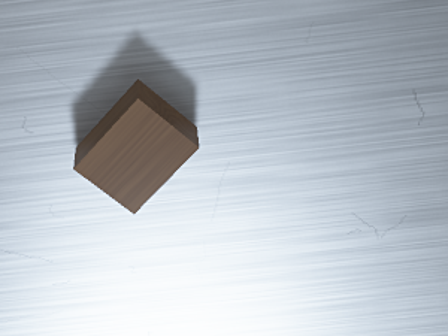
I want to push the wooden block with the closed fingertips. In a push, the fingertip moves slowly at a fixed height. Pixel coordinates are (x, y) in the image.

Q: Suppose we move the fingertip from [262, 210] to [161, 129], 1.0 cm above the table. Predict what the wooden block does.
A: It slides, and turns counterclockwise by about 45° (seen from above).
